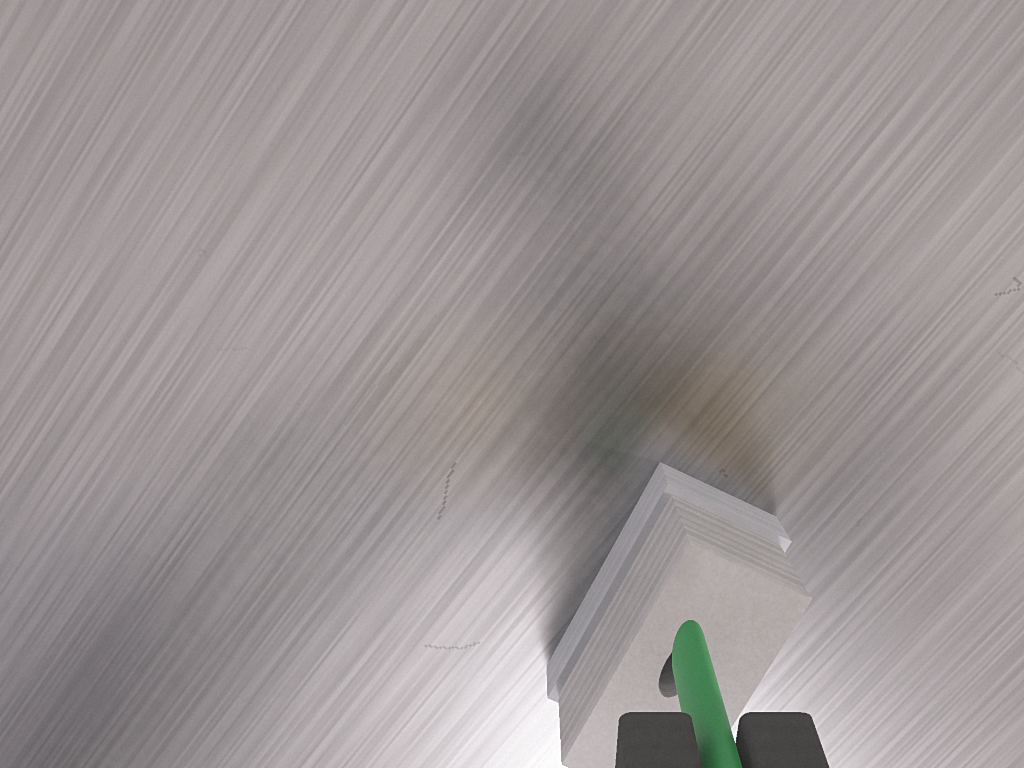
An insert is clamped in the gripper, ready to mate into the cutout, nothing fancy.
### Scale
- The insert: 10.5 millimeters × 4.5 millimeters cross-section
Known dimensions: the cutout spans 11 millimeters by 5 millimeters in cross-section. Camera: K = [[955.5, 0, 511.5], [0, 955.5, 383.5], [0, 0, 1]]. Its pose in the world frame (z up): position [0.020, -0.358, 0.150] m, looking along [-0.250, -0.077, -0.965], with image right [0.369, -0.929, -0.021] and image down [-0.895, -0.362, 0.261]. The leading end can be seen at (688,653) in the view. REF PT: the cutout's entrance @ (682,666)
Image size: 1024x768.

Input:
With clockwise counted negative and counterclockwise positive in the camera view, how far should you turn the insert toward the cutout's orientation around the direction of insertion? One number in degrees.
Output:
-26°
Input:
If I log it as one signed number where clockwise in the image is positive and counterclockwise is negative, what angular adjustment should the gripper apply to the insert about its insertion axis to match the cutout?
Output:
26°
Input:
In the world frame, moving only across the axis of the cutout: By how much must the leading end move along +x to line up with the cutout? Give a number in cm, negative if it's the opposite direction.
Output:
-0.6
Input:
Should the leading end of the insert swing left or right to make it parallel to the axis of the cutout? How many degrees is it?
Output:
left, 1°
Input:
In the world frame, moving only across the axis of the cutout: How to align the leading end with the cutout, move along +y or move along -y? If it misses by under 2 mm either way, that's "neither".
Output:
-y
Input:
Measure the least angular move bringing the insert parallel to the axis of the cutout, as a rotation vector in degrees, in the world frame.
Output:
[2, 0, 0]
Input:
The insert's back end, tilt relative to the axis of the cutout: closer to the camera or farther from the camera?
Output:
closer
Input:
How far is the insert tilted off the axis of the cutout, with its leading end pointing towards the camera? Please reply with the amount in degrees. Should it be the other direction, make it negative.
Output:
-2
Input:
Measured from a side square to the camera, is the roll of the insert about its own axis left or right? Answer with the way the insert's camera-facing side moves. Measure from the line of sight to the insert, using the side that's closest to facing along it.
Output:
right
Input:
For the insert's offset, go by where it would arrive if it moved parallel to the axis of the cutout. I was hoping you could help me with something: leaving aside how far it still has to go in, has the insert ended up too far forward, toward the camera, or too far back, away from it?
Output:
forward
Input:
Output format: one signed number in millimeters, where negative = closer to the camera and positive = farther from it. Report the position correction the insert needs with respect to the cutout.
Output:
7
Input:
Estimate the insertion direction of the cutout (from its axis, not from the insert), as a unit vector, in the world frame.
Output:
[0.00, 0.00, -1.00]
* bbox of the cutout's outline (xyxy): [658, 634, 706, 697]
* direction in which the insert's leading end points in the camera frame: [0.05, -0.24, 0.97]
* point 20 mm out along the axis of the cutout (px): (707,755)
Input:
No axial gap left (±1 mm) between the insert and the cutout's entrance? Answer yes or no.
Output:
no
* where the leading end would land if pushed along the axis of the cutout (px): (679,622)
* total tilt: 2°
